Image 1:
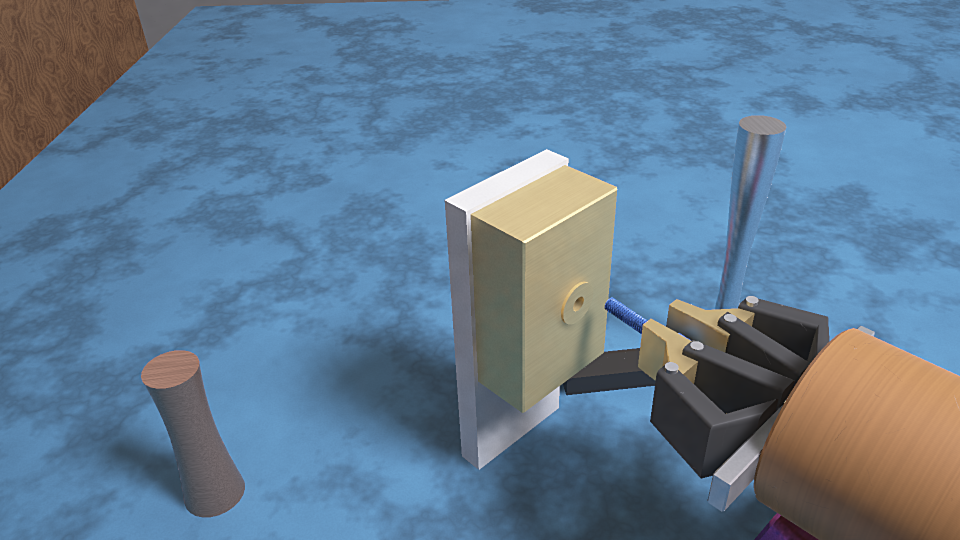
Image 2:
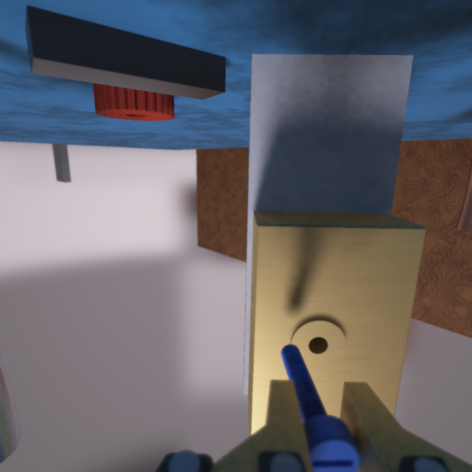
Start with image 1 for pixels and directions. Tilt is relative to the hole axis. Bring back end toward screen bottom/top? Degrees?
Toward screen top, 5°

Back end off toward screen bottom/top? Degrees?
Toward screen bottom, 5°

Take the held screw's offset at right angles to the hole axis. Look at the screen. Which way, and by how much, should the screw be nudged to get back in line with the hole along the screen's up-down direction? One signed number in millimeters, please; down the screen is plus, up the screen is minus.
+6 mm

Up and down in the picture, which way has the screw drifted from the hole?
Up

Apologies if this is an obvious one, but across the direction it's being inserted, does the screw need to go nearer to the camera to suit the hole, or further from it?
nearer

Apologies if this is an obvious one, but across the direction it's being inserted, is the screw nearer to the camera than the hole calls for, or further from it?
further
